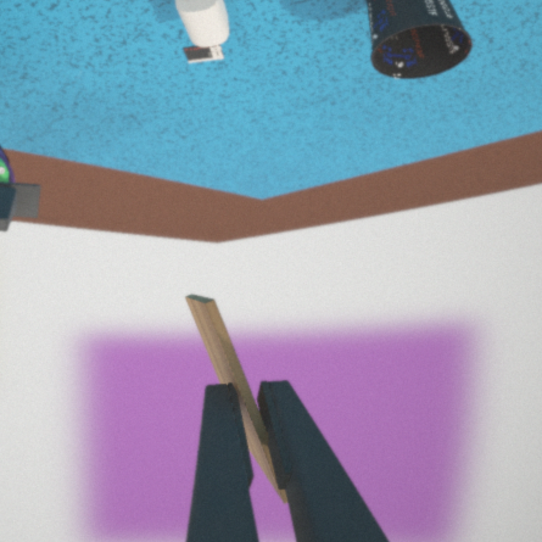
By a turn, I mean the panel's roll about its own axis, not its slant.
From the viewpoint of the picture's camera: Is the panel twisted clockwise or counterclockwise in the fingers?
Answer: counterclockwise
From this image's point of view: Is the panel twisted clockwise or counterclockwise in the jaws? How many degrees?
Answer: 22° counterclockwise
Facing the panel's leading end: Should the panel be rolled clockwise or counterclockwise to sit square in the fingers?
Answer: counterclockwise
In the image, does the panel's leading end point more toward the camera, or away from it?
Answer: away
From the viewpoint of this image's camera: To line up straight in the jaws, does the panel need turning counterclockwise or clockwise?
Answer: clockwise
